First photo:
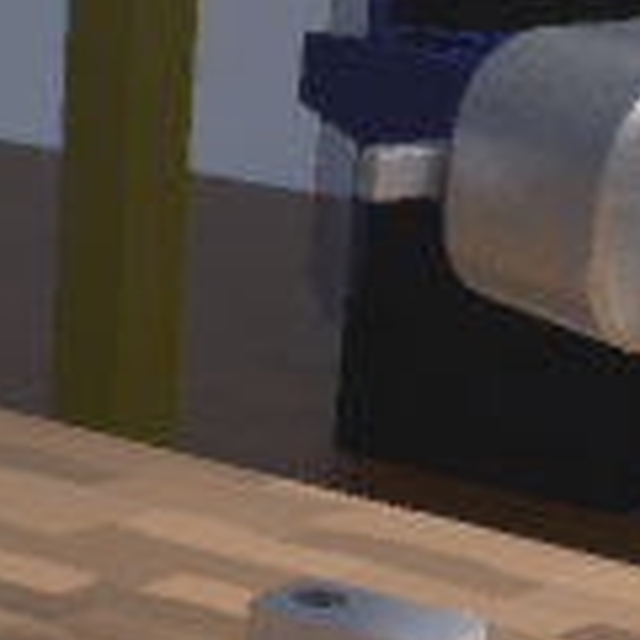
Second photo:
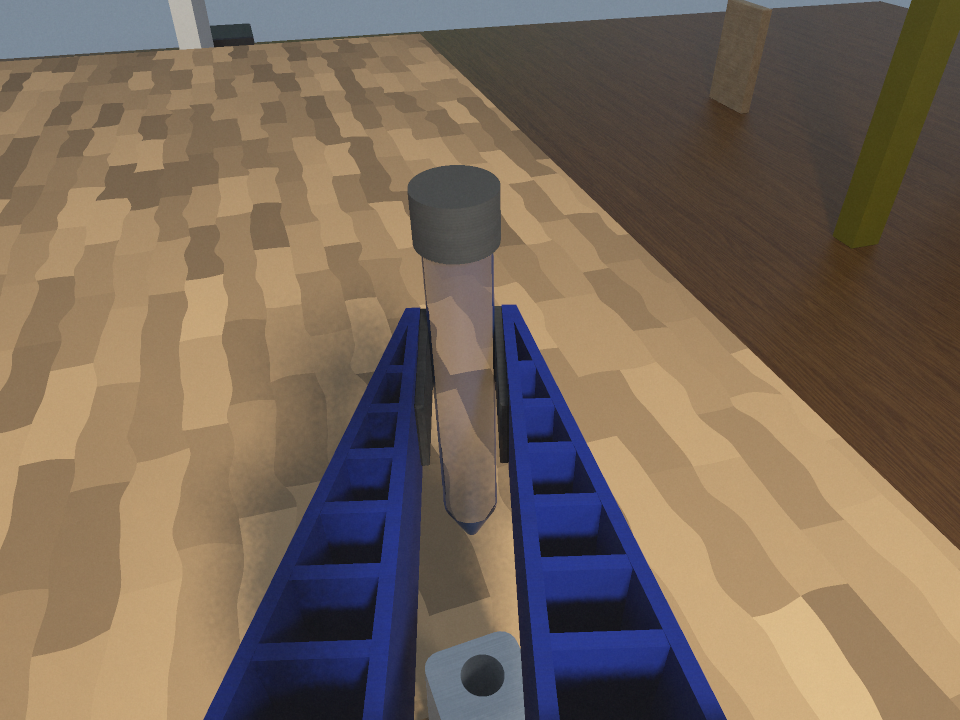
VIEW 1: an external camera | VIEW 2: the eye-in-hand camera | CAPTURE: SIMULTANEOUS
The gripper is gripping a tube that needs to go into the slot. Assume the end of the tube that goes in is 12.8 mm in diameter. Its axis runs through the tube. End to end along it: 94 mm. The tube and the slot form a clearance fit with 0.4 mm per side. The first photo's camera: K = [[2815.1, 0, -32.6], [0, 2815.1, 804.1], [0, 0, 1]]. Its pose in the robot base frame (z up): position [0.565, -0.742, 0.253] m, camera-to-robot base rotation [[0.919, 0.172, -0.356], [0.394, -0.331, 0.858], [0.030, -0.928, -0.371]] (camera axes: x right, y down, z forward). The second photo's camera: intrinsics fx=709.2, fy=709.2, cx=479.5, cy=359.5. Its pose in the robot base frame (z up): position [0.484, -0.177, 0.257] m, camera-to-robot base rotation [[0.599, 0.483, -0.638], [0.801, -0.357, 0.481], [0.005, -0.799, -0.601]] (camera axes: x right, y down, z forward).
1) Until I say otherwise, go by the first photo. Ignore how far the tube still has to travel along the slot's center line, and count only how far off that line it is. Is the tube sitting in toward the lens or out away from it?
in

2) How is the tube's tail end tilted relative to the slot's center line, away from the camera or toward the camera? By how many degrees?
toward, 4.1°

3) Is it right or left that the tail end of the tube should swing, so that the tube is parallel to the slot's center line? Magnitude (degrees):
left, 1.1°

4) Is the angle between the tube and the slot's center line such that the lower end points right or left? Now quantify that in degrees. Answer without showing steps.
left, 1.1°
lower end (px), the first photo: (329, 320)
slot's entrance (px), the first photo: (318, 598)
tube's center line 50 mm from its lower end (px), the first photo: (350, 104)
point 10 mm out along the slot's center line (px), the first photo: (322, 558)
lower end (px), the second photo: (471, 529)
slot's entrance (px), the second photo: (482, 675)
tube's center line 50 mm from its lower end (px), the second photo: (464, 383)
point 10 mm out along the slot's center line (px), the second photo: (482, 657)
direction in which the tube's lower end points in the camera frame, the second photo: [0.02, 0.76, 0.65]
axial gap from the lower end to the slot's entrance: 68.1 mm
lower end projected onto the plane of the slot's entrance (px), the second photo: (472, 674)
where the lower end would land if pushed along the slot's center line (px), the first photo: (307, 599)

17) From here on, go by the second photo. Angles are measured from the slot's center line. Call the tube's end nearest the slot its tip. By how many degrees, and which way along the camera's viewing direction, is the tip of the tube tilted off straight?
3.9° away from the camera

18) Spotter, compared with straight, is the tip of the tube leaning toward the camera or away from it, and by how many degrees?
Away from the camera, 3.9°
